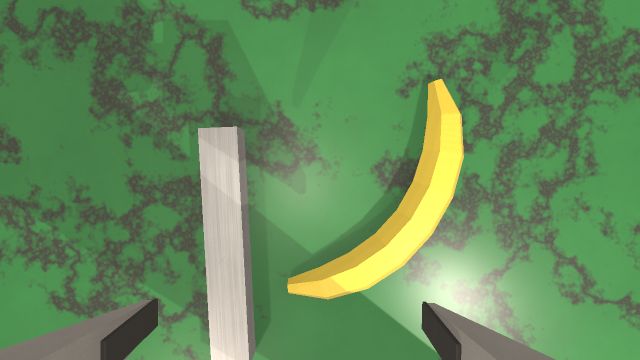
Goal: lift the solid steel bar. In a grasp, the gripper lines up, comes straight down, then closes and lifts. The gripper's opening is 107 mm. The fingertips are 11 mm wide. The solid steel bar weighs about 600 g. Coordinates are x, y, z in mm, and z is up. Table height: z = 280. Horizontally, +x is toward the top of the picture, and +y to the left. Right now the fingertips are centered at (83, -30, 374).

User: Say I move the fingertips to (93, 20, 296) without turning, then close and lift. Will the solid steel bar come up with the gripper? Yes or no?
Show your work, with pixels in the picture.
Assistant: Open fingertips: (139, 243) and (305, 246)
Their height above the table: 16 mm
Way in: clear.
The fingers overlap it by 5 mm from their tips.
Width at the pads: 25 mm
Once gripped, the pads press on it head-on.
Weight: about 600 g
Center of mass: (228, 245), 2 mm horizontally from the middle of where it's gripped
The pads can hold that.
Answer: Yes

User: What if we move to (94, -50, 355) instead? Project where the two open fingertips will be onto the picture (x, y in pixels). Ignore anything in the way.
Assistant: (221, 271) and (451, 274)

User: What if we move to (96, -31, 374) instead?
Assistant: (160, 281) and (424, 285)
